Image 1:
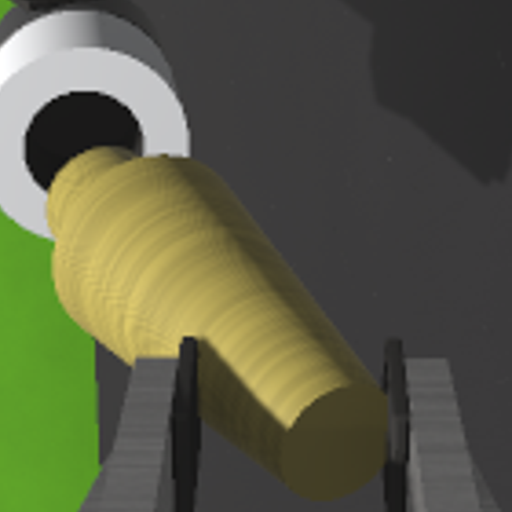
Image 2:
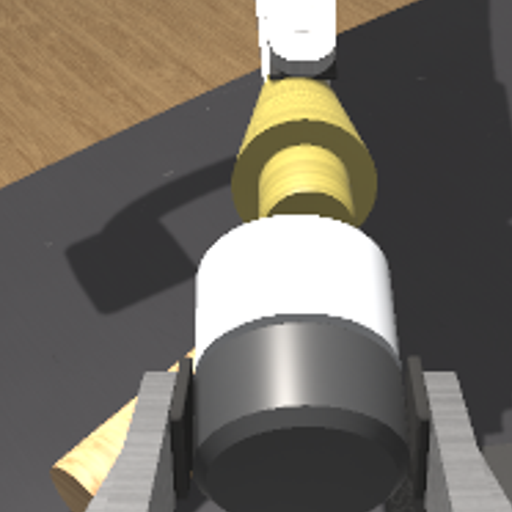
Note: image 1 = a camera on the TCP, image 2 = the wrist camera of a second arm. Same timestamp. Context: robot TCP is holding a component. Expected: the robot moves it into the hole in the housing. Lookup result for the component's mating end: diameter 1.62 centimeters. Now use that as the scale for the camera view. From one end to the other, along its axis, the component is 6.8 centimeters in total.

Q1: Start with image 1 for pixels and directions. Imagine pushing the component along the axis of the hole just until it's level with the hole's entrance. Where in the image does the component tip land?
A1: [95, 166]
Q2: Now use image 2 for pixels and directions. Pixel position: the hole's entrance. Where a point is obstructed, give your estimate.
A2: [293, 283]
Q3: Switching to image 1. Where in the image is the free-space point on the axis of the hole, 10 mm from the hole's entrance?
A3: [87, 174]
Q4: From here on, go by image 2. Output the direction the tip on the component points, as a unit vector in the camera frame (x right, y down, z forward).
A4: [0.04, 0.54, -0.84]
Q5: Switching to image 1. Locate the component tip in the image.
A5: [99, 200]
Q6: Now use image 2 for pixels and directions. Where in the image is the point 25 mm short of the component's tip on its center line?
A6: [302, 169]
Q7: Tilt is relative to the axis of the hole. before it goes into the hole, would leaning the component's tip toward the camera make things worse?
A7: yes
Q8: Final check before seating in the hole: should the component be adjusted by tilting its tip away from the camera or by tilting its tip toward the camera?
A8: It should be adjusted by tilting its tip 18° away from the camera.
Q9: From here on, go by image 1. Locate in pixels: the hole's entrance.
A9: [83, 147]
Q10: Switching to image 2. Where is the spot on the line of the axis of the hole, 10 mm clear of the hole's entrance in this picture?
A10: [291, 237]
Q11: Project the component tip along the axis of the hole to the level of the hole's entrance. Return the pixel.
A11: [312, 289]
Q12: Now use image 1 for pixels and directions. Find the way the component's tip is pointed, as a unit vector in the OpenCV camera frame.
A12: [-0.44, -0.43, 0.79]
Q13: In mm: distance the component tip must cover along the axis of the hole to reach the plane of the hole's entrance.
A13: 13 mm
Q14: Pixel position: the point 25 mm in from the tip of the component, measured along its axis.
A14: [172, 274]
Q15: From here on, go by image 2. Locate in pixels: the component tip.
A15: [308, 232]
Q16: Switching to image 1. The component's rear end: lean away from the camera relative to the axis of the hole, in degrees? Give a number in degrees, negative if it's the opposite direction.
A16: 1
